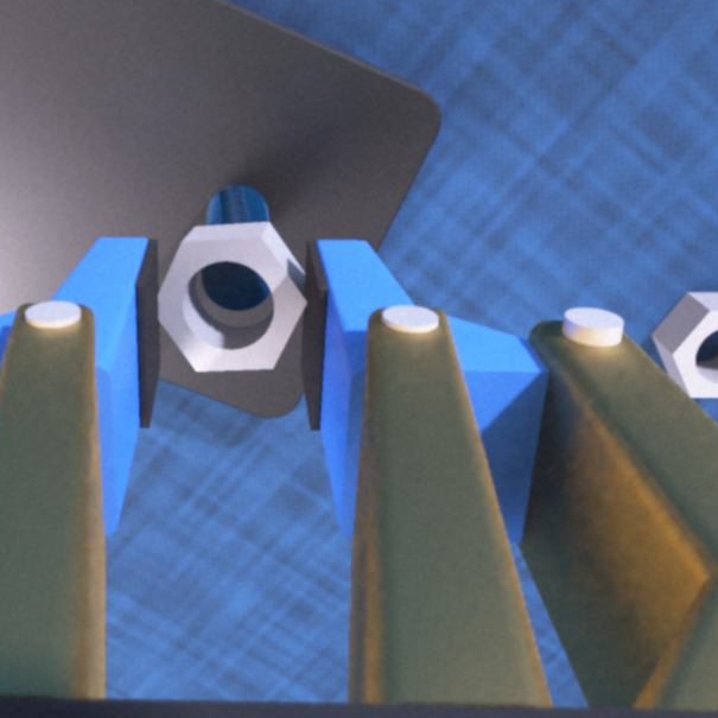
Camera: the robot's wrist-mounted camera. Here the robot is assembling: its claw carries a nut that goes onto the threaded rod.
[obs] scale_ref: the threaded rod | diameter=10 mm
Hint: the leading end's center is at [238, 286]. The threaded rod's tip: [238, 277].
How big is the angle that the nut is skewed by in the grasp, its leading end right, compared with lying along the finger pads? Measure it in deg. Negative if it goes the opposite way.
8
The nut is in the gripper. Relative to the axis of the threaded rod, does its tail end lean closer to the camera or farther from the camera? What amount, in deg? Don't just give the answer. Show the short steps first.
Leading end at [238, 286]
10 mm back along its center line: [225, 310]
If it were straight, that would be at [238, 317]
The difference has a component of 6.5 px closer to the camera
At about 8.01 px/mm, that's 6.5 / 8.01 = 0.8 mm
Its tail end leans asin(0.8 / 10) = 5° that way, so its leading end points farther from the camera
Answer: 5° closer
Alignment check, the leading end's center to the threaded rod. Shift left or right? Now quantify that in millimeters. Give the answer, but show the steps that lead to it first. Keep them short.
Leading end at [238, 286], threaded rod at [238, 277]
Gap along the axis ≈ 2.8 mm
Pushed straight on, it lands at [238, 278]
Its miss has a component of 0.0 px right
Scale that way ≈ 7.78 px/mm
Offset = 0.0 / 7.78 = 0.0 mm
Answer: 0.0 mm
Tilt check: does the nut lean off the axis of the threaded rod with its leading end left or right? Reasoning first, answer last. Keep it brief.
Leading end at [238, 286]
10 mm back along its center line: [225, 310]
If it were straight, that would be at [238, 317]
The difference has a component of 12.5 px left
At about 8.68 px/mm, that's 12.5 / 8.68 = 1.4 mm
Its tail end leans asin(1.4 / 10) = 8° that way, so its leading end points right
Answer: right
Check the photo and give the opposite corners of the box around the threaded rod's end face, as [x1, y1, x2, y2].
[200, 242, 275, 311]
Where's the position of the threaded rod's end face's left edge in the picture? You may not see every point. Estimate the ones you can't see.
[200, 277]
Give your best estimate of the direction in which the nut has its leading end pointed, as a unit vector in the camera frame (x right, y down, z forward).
[0.16, -0.30, 0.94]
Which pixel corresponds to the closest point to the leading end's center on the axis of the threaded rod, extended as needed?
[238, 285]
